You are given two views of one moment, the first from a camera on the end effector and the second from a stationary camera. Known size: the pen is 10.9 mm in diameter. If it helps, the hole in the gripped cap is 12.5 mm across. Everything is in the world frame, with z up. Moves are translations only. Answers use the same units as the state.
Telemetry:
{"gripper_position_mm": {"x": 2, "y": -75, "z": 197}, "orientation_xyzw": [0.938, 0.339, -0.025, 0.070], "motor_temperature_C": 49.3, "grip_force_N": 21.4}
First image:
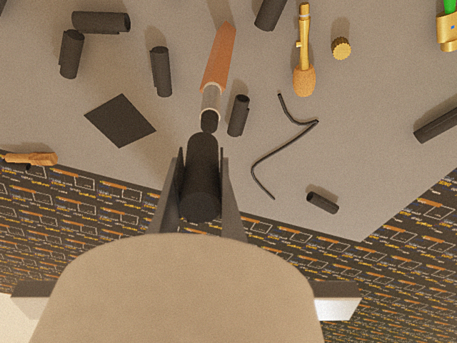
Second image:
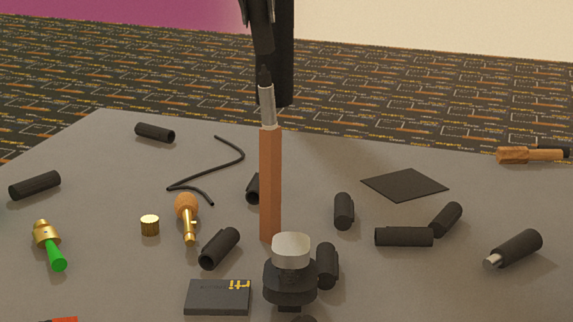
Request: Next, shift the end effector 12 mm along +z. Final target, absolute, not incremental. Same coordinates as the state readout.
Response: {"x": 2, "y": -75, "z": 209}
